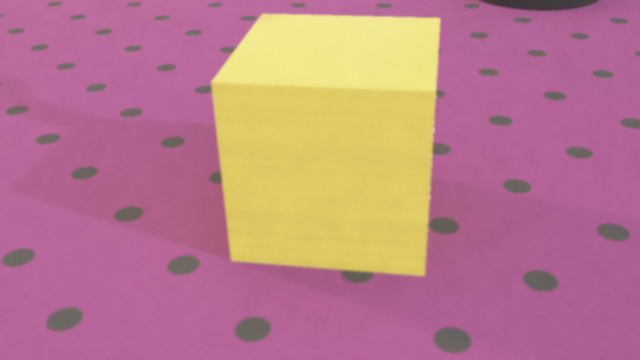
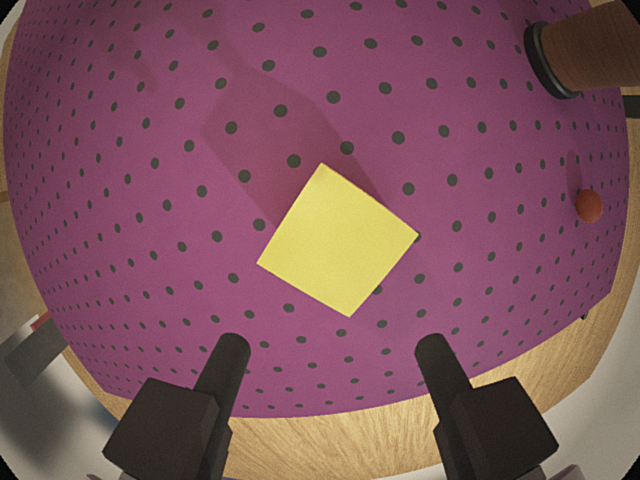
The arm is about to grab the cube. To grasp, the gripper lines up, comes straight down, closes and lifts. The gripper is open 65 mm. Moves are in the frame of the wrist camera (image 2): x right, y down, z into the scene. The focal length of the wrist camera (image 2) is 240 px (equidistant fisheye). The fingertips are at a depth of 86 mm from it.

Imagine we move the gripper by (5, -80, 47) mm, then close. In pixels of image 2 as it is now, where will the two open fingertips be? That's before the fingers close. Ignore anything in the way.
(280, 174) and (393, 176)

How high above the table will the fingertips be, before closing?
40 mm

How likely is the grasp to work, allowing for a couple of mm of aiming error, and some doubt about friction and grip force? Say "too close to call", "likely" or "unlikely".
unlikely
